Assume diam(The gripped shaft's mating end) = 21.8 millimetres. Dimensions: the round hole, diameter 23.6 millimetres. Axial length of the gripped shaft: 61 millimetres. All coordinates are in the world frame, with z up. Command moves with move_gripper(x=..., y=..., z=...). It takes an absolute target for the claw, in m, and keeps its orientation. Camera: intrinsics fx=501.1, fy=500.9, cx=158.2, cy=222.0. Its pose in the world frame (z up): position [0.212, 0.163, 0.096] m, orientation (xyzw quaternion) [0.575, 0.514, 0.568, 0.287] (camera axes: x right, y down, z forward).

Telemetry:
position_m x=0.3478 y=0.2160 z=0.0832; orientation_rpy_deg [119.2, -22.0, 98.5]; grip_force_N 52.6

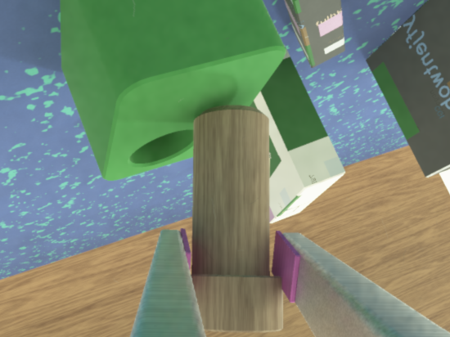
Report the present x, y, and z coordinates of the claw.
x=0.3478 y=0.2160 z=0.0832
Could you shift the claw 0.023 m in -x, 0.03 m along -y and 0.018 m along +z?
move_gripper(x=0.3248, y=0.1860, z=0.1012)
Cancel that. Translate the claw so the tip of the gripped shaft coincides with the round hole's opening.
move_gripper(x=0.3700, y=0.2006, z=0.0796)
